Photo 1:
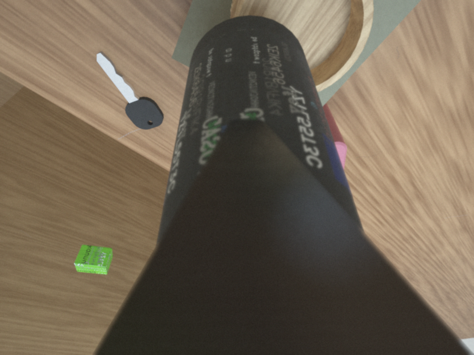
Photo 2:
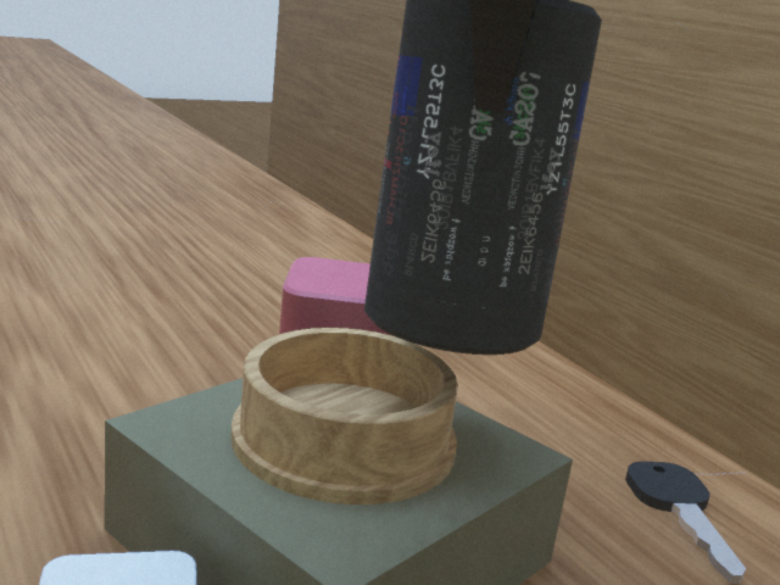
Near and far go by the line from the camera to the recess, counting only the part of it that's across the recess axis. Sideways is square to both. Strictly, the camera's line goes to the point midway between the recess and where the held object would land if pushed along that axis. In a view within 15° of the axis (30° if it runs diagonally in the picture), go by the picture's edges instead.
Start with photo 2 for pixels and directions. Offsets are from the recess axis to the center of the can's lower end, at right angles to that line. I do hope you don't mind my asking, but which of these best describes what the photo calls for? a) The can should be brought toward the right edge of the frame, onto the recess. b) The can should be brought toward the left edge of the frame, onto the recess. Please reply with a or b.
b
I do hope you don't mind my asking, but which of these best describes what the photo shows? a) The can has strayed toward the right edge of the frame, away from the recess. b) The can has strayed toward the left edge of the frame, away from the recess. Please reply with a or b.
a
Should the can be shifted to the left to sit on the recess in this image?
Yes
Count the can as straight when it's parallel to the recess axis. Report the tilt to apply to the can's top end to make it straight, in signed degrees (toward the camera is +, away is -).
+5.4°
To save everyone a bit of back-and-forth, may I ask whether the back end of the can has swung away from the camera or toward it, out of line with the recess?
Away
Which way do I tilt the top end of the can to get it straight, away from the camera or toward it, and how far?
Toward the camera, 5.4 degrees
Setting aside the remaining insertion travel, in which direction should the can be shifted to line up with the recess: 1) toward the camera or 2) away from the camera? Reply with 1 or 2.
1
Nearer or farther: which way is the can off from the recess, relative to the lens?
Farther
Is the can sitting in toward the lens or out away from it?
out
